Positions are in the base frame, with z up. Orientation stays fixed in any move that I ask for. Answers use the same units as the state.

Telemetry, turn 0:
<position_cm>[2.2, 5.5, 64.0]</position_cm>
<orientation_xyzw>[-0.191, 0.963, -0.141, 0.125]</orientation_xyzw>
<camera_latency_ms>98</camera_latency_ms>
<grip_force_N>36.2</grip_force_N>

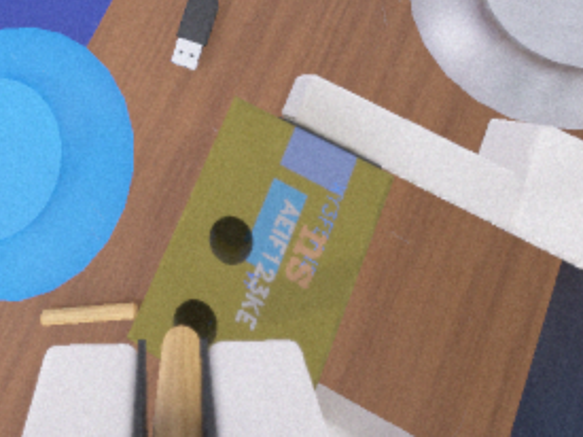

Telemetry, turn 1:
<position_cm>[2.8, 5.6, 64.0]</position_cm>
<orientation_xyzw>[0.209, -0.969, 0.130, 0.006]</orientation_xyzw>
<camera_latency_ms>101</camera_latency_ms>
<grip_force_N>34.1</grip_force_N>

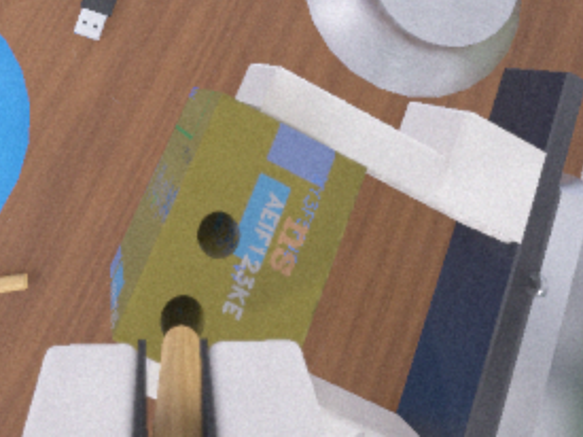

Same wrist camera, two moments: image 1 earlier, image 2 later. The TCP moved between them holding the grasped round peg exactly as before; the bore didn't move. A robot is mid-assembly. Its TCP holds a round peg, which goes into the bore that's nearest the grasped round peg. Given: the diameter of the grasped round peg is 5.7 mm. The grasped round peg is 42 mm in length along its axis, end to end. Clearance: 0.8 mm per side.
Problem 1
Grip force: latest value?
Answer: 34.1 N

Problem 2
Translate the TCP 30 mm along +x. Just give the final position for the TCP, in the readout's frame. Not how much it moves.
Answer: [5.8, 5.6, 64.0]
